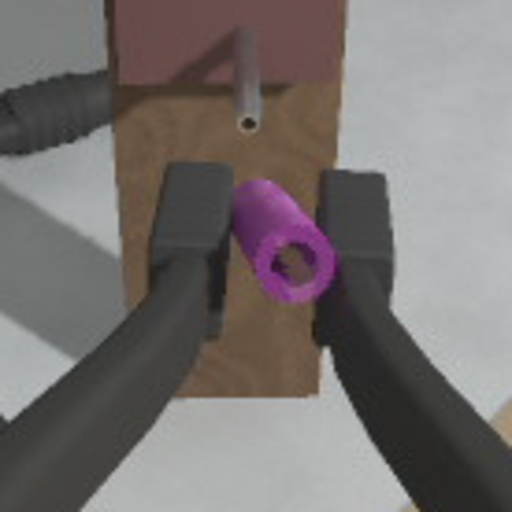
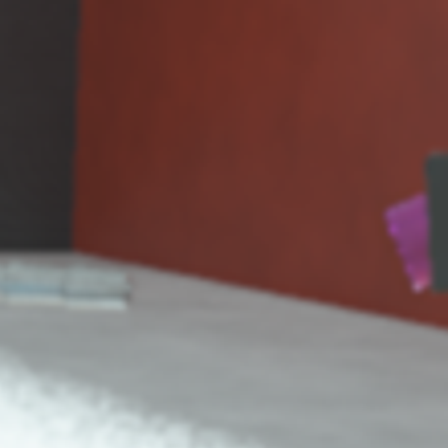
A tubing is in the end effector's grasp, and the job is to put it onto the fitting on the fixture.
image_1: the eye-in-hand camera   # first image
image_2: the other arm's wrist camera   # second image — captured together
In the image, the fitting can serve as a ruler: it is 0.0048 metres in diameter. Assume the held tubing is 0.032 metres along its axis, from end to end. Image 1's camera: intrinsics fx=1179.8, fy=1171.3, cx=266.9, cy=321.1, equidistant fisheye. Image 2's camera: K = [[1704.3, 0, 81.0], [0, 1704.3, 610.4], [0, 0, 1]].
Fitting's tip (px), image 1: (248, 124)
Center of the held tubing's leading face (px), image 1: (257, 210)
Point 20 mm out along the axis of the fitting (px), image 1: (252, 200)
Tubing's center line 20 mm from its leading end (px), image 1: (278, 241)
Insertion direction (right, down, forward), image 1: [-0.04, -0.68, 0.73]
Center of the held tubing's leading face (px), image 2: (400, 251)
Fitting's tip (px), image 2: (127, 290)
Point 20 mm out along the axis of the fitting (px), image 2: (303, 300)
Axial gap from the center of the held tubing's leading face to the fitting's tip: 30 mm
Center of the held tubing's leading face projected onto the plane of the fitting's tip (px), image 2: (130, 236)
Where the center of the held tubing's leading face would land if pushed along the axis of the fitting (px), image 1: (250, 92)
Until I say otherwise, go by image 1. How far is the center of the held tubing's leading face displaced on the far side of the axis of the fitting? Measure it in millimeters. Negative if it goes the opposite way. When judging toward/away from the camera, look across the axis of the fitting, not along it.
-6
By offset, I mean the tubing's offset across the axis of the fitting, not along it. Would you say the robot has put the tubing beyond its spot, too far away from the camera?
No
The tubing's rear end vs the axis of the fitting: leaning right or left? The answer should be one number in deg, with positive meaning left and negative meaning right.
-7
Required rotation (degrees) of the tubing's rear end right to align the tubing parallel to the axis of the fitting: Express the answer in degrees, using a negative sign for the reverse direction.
-7
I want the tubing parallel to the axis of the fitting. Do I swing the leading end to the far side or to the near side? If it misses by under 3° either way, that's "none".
Near side
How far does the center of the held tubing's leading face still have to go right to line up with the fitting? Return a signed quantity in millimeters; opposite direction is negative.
-1
